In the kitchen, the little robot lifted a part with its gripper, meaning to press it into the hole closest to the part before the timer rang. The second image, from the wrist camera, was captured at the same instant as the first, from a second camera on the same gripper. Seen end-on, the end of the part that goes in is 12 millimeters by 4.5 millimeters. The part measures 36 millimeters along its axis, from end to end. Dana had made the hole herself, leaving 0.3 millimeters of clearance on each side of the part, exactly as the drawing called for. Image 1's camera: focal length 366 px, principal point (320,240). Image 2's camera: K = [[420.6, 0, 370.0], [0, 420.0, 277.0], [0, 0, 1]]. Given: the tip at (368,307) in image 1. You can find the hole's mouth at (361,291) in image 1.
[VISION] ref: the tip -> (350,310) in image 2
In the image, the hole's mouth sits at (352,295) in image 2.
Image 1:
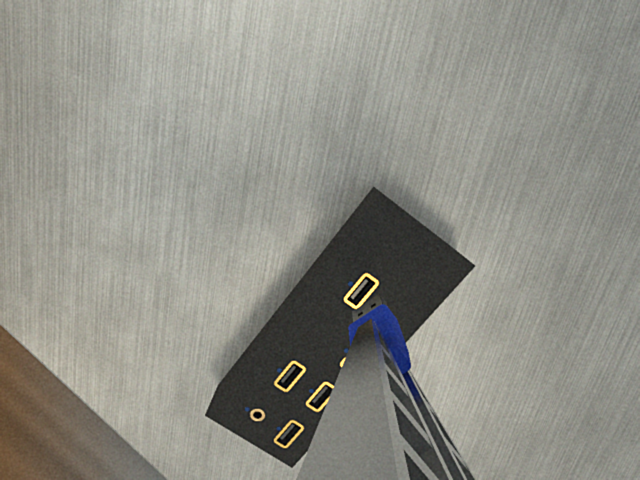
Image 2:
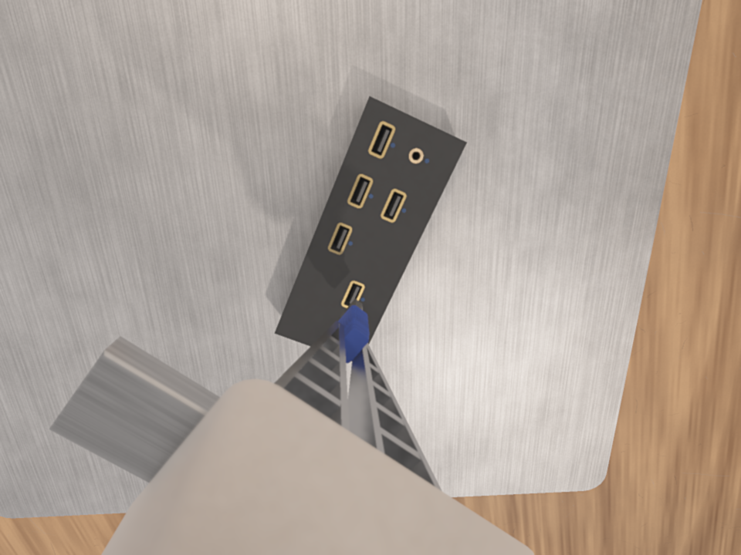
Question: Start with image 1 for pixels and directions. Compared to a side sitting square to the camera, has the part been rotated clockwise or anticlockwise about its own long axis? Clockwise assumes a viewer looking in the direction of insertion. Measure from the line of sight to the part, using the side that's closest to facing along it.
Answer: anticlockwise

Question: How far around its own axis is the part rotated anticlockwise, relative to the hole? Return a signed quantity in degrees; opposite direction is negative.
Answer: -16

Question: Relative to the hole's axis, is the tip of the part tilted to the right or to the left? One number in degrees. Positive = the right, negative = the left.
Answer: 1

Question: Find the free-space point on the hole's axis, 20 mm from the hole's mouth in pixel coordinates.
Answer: (367,314)

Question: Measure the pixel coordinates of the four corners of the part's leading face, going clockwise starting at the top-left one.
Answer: (351,311), (379,293), (386,302), (358,320)

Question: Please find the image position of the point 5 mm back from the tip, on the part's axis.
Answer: (370,313)

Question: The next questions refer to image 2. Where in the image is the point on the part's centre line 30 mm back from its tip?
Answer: (350,339)

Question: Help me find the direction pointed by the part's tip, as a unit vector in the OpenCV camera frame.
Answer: [-0.05, -0.31, 0.95]

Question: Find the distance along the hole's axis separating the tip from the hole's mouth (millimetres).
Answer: 16 mm

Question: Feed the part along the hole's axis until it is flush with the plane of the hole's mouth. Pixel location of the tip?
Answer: (351,297)

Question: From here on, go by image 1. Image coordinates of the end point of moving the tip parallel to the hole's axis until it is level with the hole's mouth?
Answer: (364,289)

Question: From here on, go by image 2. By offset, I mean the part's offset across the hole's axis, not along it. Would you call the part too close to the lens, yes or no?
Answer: No

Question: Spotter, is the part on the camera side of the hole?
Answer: No
